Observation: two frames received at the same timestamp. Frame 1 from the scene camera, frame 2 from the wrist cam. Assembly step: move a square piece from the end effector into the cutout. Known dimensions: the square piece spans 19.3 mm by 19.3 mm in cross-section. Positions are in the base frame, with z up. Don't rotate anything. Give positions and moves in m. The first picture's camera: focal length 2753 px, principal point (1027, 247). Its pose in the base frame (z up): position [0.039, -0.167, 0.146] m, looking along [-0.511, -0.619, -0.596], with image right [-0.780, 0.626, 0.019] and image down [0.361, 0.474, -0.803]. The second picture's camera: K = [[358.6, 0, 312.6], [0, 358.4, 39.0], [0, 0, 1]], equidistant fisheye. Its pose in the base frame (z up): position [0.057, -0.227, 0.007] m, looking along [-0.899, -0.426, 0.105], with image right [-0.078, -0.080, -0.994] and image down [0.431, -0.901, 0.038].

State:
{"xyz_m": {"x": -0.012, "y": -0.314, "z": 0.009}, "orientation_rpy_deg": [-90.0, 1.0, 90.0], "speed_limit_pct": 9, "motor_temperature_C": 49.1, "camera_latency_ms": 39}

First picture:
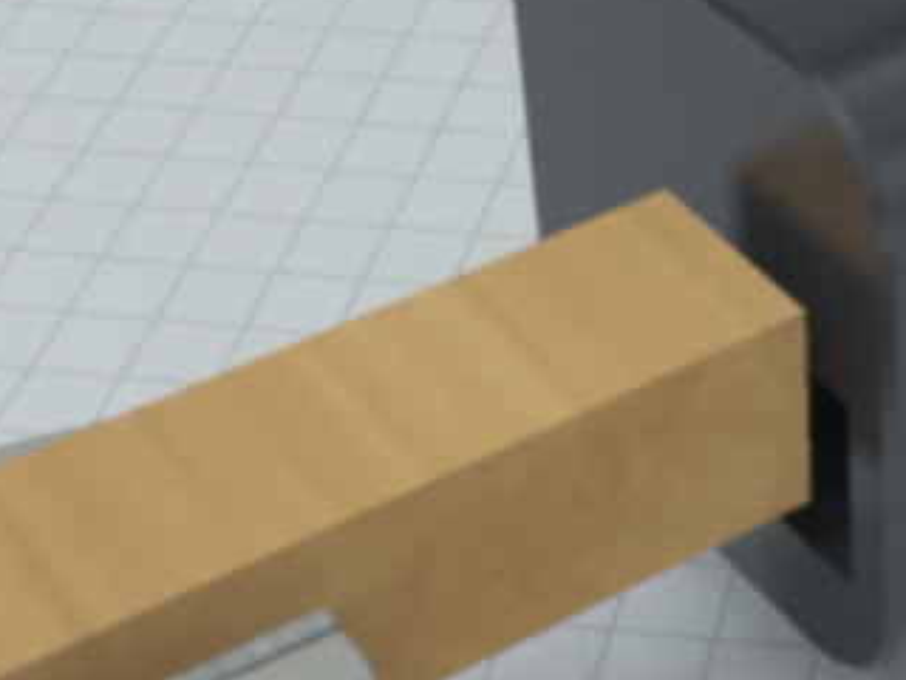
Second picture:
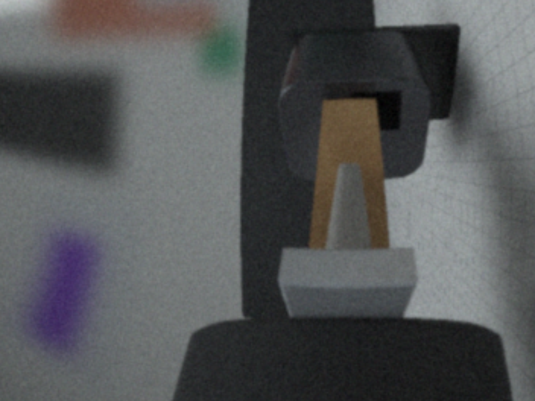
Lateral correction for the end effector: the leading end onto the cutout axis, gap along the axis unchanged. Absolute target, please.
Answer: {"x": -0.012, "y": -0.313, "z": -0.002}
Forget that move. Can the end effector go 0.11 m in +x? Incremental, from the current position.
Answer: {"x": 0.110, "y": 0.000, "z": 0.000}
